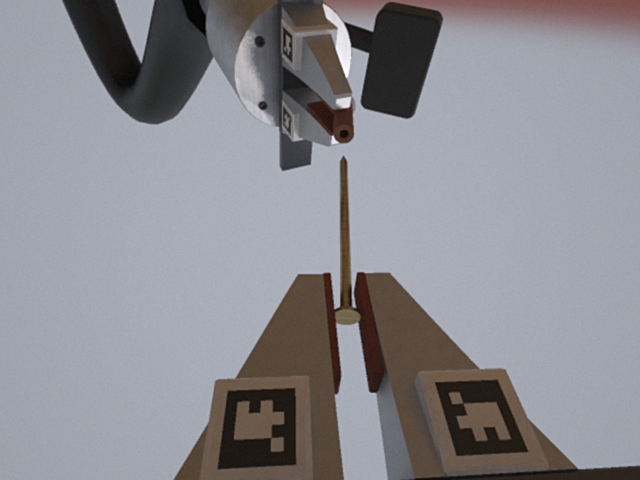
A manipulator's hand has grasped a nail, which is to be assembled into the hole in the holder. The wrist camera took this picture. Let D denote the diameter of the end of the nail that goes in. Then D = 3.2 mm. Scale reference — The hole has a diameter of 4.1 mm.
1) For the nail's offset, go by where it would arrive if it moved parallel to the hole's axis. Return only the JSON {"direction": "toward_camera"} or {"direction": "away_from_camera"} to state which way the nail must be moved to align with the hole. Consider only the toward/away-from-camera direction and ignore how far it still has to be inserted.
{"direction": "away_from_camera"}
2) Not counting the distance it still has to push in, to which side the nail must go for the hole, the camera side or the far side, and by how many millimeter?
To the far side, 1.3 mm.
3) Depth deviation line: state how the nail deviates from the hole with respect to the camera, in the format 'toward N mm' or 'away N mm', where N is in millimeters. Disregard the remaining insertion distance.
toward 1.3 mm
